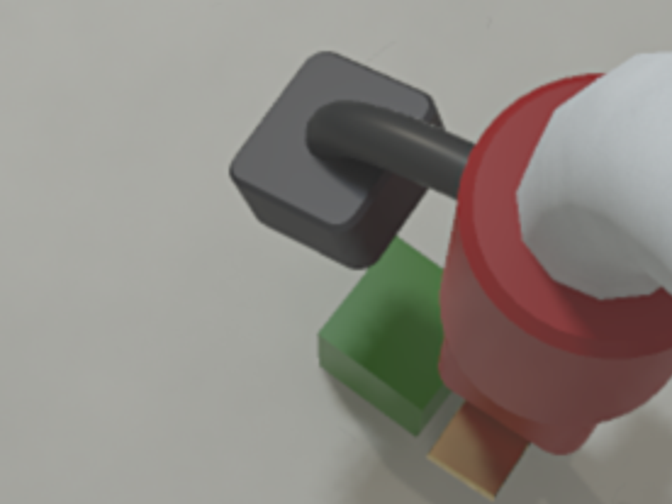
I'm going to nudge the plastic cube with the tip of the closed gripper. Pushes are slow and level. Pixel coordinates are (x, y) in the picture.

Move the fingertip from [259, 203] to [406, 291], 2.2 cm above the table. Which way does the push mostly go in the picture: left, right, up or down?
right

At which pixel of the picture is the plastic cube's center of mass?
[406, 338]

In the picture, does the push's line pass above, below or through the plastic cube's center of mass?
Above it

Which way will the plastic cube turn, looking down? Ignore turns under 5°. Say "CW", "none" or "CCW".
CW
